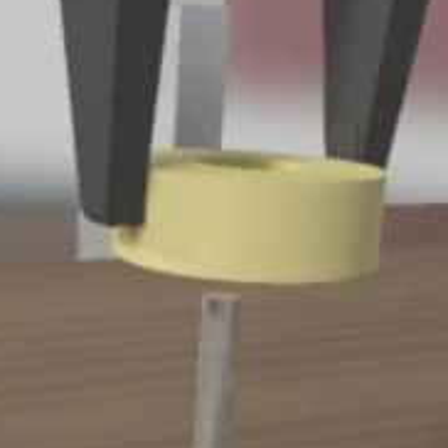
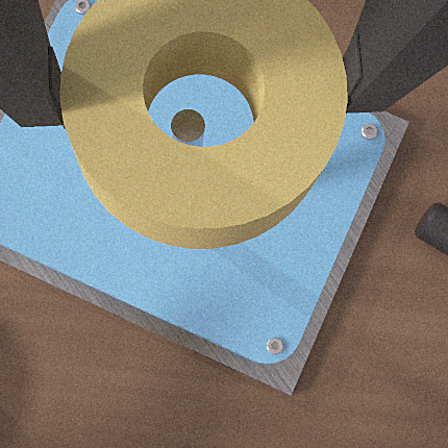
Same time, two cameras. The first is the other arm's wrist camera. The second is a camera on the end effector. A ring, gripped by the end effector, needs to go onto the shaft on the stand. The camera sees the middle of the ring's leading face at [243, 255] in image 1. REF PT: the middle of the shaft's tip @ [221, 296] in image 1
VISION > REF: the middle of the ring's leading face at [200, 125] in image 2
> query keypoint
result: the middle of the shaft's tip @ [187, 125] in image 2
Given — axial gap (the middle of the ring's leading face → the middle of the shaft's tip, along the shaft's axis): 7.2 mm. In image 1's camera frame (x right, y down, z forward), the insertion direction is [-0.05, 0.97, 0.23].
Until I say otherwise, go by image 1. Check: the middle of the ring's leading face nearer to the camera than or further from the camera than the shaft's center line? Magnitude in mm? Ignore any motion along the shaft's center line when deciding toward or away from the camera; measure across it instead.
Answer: nearer, 1.0 mm
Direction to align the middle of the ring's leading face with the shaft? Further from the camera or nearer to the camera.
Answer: further
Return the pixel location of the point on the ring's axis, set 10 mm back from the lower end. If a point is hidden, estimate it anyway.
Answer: [248, 193]
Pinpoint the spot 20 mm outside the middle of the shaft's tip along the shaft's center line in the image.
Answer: [229, 173]
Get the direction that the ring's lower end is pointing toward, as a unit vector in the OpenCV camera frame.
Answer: [-0.06, 0.97, 0.23]
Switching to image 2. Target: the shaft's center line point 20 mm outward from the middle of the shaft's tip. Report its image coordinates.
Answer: [190, 76]
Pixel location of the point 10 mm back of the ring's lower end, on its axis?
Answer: [202, 101]
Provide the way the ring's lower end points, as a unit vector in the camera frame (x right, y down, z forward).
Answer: [-0.01, 0.16, 0.99]
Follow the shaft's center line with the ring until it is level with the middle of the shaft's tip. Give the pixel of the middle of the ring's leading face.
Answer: [198, 140]
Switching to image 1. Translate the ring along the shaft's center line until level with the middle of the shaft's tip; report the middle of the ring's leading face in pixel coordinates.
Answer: [240, 298]
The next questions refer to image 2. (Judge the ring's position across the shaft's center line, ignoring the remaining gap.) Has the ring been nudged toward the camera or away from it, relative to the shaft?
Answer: Toward it
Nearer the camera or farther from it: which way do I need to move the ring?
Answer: Farther from it.
